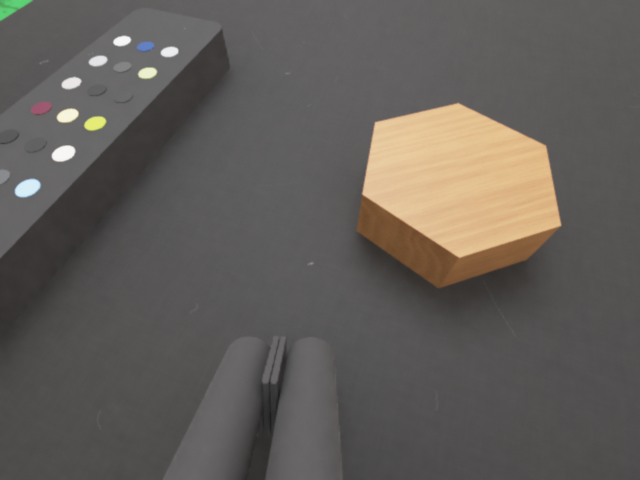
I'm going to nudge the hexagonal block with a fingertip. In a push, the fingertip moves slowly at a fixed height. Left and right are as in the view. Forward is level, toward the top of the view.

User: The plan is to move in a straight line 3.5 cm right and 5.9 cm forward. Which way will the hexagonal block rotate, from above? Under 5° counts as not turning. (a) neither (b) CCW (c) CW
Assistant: c

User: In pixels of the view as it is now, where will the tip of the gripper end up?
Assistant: (391, 185)

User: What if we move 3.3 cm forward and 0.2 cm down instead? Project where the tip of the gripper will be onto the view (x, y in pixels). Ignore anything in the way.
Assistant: (287, 252)
